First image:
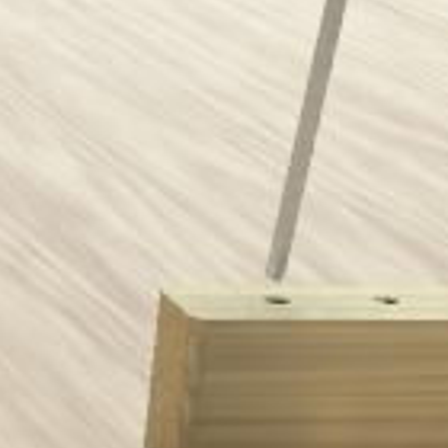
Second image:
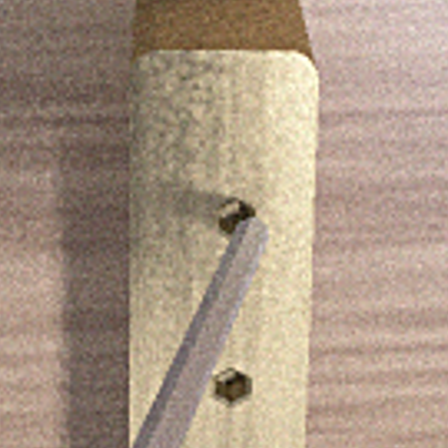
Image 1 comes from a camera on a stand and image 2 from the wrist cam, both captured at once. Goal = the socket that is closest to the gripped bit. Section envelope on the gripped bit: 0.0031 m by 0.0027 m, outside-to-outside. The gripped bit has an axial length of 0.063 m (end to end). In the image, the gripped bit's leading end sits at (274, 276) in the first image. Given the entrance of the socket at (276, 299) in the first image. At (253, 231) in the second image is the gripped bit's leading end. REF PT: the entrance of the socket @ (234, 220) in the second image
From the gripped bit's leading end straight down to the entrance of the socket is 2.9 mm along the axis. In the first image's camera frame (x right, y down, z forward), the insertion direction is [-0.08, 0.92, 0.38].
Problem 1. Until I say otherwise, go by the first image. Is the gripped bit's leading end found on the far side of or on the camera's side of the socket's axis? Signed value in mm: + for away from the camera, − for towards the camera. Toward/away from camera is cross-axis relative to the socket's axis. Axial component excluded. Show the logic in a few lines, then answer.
The first image: tip at (274, 276), socket at (276, 299)
The second image: tip at (253, 231), socket at (234, 220)
Let g be the gap along the axis, d the offset away from the first image's camera, and s the offset to the right in the first image
s ≈ -0.7 mm
In the first image it looks 3.1 mm out along the axis: 0.96 g + 0.27 d = 3.1
In the second image it looks 1.6 mm across the axis (right is positive): 0.88 d - 0.48 s = 1.6
Solving: g = 2.8 mm, d = 1.4 mm
So: +1.4
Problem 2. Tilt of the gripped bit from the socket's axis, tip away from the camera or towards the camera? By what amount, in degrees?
11 deg away
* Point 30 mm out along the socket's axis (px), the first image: (303, 87)
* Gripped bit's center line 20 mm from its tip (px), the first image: (303, 146)
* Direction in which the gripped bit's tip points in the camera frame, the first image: [-0.13, 0.82, 0.56]
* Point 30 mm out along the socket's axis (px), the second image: (247, 376)
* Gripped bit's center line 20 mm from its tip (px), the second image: (209, 330)
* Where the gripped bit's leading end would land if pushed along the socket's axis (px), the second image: (252, 218)
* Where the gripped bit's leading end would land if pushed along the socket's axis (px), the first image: (271, 296)
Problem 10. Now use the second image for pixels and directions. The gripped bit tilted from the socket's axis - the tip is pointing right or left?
Right
